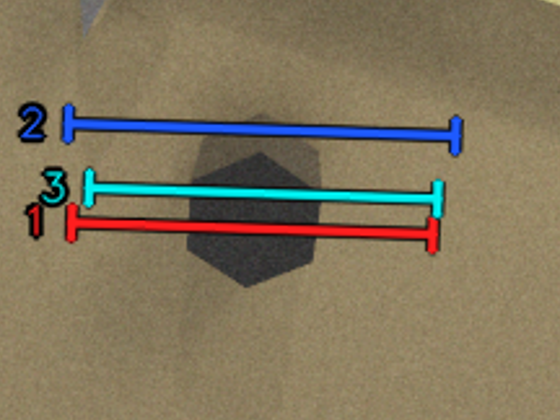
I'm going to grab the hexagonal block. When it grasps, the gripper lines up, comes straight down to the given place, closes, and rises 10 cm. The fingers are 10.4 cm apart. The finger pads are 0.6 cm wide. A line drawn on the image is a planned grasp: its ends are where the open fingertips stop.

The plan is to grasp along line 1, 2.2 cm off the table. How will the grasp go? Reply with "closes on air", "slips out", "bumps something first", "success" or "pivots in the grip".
success
